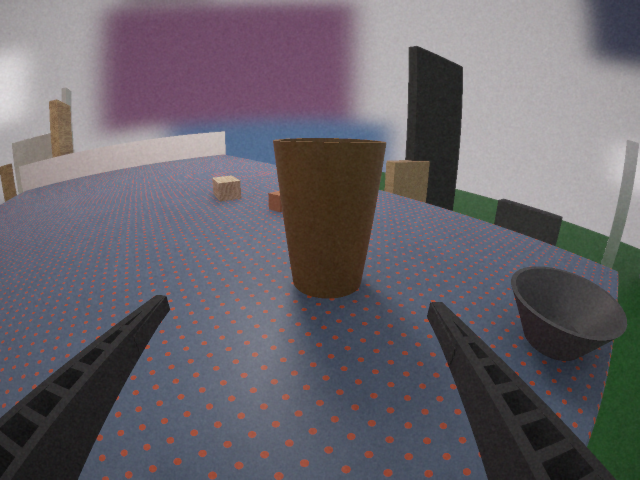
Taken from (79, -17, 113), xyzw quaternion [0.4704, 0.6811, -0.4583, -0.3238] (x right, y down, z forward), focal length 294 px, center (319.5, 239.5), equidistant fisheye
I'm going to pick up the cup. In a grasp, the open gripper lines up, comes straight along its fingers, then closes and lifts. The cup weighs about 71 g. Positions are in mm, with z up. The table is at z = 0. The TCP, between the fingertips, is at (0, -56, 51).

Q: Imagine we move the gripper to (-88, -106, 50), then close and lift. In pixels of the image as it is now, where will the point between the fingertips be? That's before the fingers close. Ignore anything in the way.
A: (281, 224)

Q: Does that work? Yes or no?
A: No

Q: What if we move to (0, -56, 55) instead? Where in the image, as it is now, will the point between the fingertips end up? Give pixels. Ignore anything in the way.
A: (292, 300)

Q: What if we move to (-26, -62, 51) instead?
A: (306, 276)

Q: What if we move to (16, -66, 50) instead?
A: (247, 330)

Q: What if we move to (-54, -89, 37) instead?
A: (282, 266)
